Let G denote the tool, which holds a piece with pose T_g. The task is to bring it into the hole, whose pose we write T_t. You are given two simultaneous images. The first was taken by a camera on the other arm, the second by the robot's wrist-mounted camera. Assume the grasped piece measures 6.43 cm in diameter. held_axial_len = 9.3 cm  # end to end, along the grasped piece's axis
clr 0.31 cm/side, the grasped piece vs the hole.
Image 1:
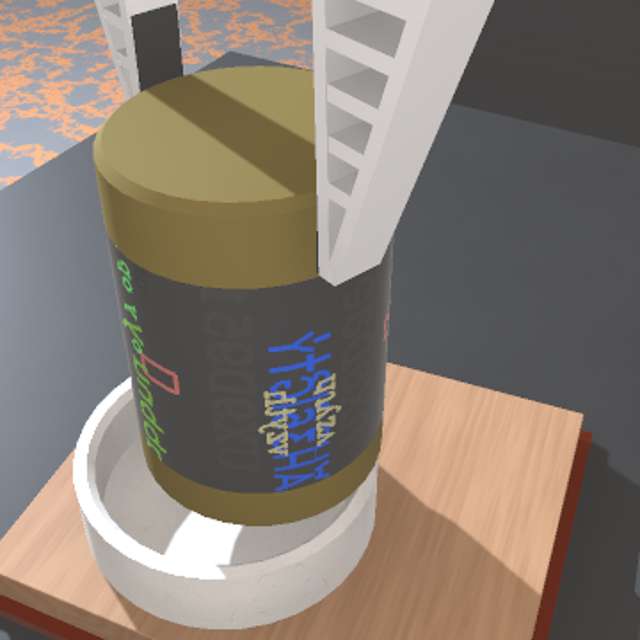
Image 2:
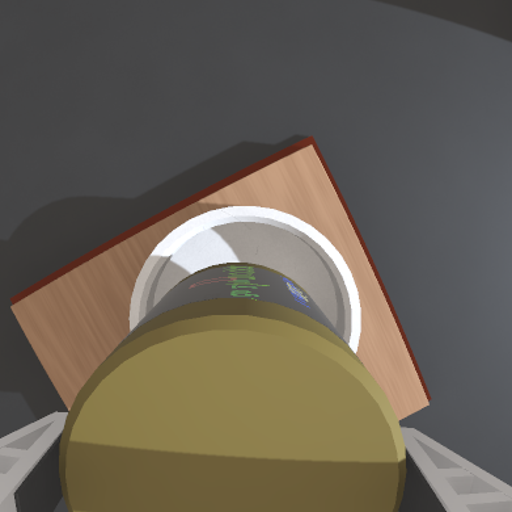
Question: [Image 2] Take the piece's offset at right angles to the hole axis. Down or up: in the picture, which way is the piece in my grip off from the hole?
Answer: down

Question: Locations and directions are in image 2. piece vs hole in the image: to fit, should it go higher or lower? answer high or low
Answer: high
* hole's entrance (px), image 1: (225, 447)
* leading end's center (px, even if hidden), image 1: (261, 433)
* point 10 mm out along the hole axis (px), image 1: (223, 421)
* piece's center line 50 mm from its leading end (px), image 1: (253, 286)
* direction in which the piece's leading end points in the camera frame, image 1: [0.05, 0.81, 0.59]
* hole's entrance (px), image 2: (245, 324)
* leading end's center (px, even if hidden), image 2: (237, 354)
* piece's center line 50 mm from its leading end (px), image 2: (235, 407)
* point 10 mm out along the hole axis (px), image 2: (245, 331)
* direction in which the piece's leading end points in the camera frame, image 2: [0.01, -0.18, 0.98]
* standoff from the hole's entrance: 0.5 mm
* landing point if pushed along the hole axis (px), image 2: (237, 353)
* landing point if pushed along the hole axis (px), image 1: (261, 434)
